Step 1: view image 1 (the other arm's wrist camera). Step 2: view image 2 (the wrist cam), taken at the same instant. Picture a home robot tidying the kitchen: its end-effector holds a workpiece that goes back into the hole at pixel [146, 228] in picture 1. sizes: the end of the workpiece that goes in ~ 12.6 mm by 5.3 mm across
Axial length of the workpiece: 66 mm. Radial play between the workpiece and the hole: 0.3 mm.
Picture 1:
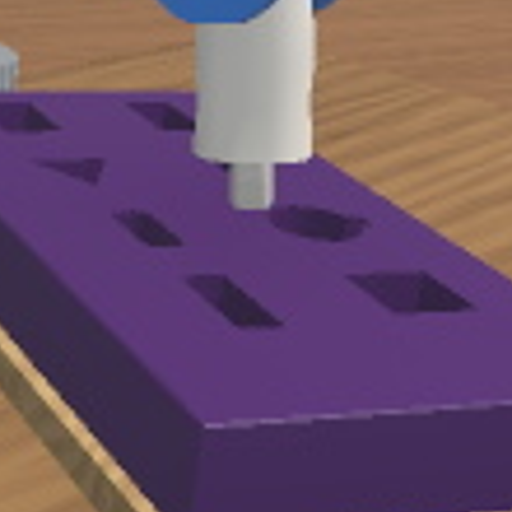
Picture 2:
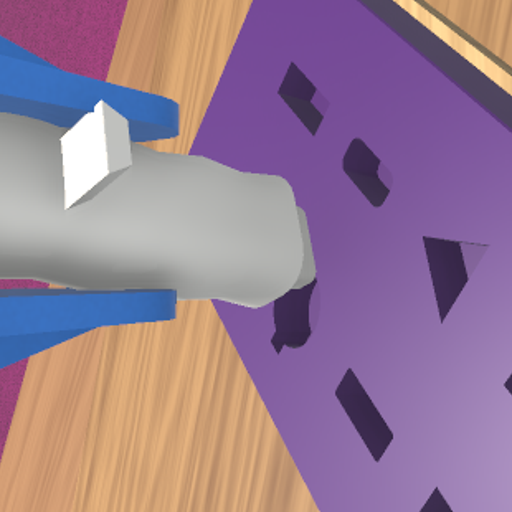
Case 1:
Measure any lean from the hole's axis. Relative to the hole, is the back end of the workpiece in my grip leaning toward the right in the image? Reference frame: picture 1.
No

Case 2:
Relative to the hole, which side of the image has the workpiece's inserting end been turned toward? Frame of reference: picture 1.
Right

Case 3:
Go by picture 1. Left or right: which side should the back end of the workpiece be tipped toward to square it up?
Right

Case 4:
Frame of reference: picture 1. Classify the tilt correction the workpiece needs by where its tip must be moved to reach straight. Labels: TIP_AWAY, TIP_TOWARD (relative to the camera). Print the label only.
TIP_AWAY

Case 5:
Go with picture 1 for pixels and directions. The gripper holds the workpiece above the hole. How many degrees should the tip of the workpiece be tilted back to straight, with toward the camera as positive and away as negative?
-2.3°

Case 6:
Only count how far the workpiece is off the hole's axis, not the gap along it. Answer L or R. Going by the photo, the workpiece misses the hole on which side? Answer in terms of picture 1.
R

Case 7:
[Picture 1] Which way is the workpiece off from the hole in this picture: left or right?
right

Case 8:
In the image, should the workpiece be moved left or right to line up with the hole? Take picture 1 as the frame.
Left

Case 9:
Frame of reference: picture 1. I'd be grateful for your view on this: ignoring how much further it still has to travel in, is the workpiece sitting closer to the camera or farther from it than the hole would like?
farther

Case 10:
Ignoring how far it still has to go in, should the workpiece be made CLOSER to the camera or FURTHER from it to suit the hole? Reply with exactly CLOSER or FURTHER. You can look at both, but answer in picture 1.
CLOSER

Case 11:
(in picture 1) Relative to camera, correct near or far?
Near
